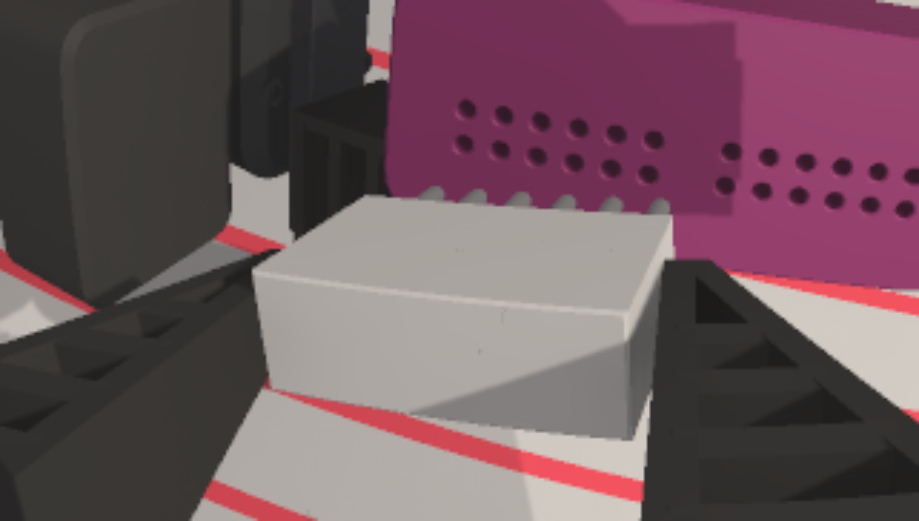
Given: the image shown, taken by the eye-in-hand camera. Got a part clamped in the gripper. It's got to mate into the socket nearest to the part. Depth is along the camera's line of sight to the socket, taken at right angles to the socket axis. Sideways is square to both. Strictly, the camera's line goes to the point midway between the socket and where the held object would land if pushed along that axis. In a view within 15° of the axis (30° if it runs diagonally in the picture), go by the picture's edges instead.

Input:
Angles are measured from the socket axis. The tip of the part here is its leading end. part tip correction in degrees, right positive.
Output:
-9
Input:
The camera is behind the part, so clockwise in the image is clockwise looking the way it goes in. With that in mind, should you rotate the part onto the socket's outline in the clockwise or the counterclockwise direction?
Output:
Rotate it in the clockwise direction.
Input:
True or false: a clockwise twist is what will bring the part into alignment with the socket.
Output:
True
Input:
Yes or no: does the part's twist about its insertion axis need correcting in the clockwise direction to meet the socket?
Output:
Yes
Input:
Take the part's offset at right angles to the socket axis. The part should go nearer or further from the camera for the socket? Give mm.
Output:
Further, 2 mm.
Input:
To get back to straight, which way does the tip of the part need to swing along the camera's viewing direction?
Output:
Toward the camera
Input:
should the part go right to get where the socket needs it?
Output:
no
